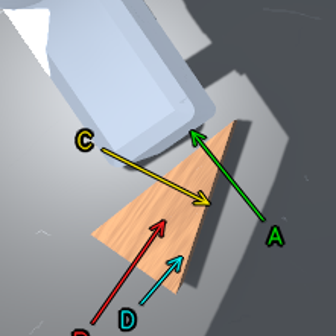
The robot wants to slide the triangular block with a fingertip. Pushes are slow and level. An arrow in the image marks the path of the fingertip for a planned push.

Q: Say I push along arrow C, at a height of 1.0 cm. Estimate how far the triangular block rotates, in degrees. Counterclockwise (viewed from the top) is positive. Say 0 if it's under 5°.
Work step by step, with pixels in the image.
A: The push goes from (102, 149) to (208, 203).
In the image, it goes mostly right.
The center of mass is at (170, 212).
The push's line passes above the center of mass.
Pushing right, above the center of mass, turns it clockwise.
Answer: -29
